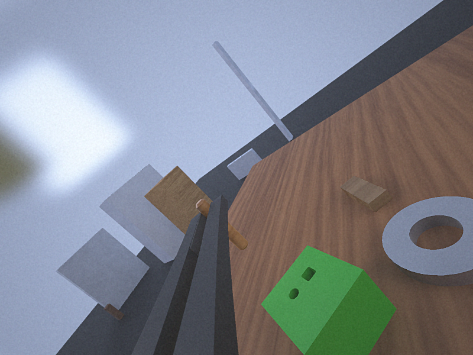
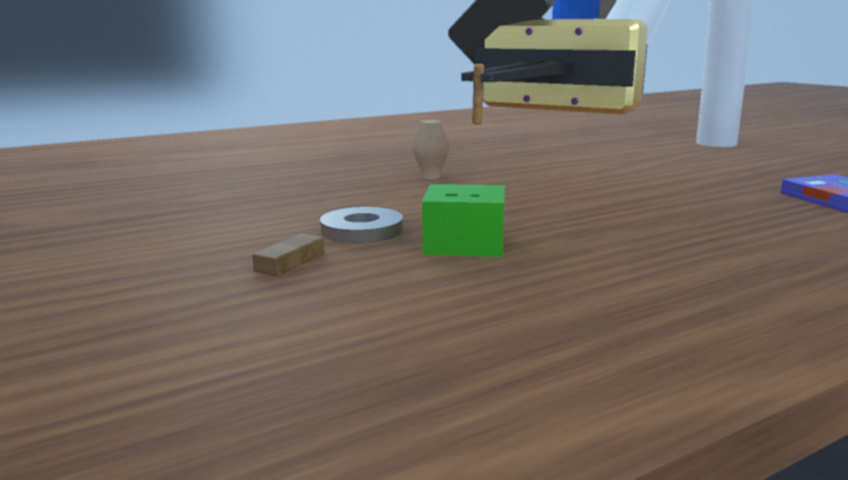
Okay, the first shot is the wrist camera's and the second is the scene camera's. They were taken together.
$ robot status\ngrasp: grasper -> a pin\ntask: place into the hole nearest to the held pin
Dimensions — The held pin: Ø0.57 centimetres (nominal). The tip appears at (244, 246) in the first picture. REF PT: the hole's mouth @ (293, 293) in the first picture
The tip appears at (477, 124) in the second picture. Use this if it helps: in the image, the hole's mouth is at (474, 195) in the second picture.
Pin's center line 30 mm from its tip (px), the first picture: (201, 204)
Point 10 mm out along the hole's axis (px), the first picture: (282, 281)
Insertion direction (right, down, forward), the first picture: [0.66, 0.72, 0.23]
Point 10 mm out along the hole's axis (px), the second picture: (475, 178)
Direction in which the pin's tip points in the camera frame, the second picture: [0.00, 0.95, 0.32]
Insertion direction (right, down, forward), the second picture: [0.01, 0.95, 0.30]
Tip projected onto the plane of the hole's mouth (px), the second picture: (476, 195)
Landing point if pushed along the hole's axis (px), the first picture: (294, 295)
